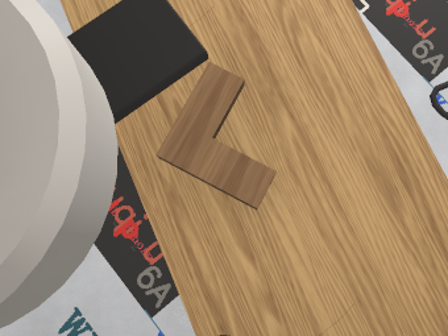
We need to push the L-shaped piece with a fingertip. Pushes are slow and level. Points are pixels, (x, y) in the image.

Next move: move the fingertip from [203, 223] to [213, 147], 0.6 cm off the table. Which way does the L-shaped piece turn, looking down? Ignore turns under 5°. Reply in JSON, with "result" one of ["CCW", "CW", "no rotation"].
{"result": "no rotation"}
